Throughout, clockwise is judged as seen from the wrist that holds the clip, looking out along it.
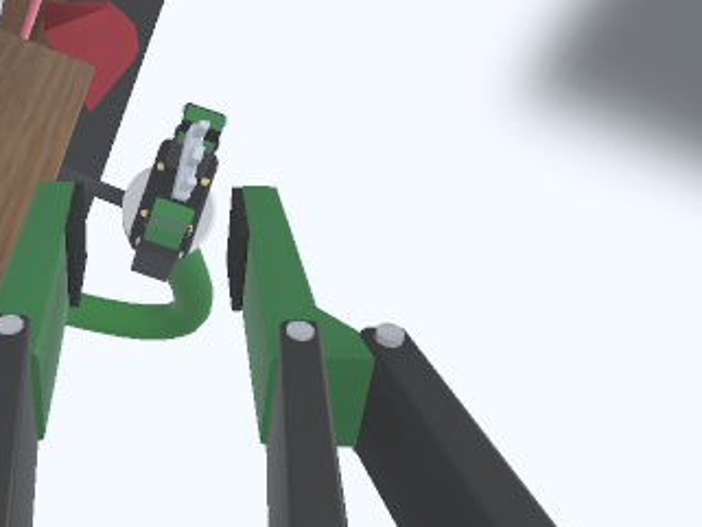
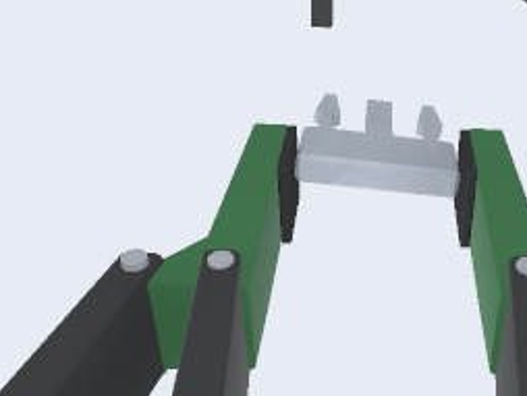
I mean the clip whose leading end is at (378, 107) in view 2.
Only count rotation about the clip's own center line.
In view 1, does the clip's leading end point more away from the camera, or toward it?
Toward
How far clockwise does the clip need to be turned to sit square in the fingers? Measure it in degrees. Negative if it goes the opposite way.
-6
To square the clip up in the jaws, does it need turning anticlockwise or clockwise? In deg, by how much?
Anticlockwise, 6°
